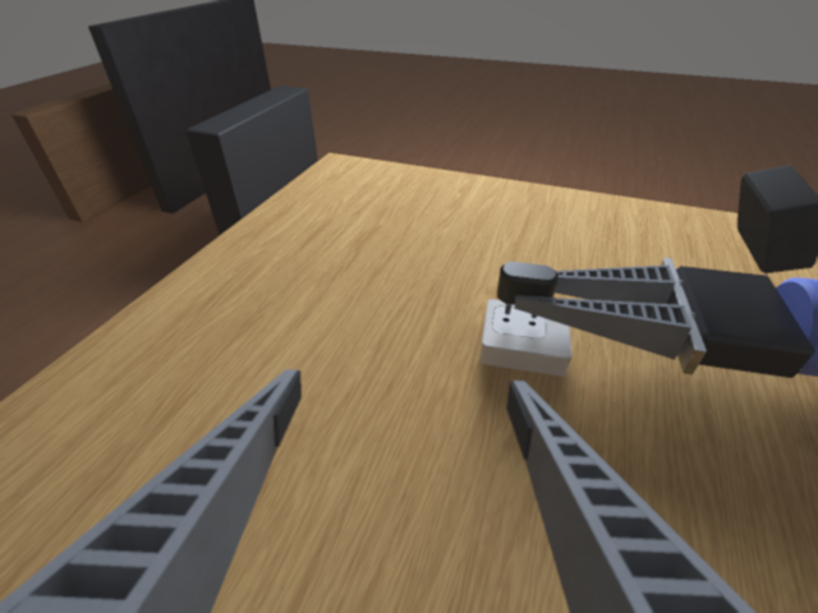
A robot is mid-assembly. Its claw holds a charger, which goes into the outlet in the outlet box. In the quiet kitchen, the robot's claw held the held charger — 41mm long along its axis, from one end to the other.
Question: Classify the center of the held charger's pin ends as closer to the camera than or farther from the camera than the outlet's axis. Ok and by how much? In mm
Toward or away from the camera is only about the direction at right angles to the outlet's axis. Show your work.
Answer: Tip at [520, 315], outlet at [519, 321]
Gap along the axis ≈ 6.2 mm
Pushed straight in, it lands at [519, 321]
Its miss has a component of 0.0 px closer to the camera
Scale that way ≈ 0.88 px/mm
Offset = 0.0 / 0.88 = 0.0 mm
Final answer: 0.0 mm
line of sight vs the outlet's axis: 49°
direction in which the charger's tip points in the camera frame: [0.01, 0.77, 0.64]
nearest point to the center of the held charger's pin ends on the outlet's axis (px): [520, 315]
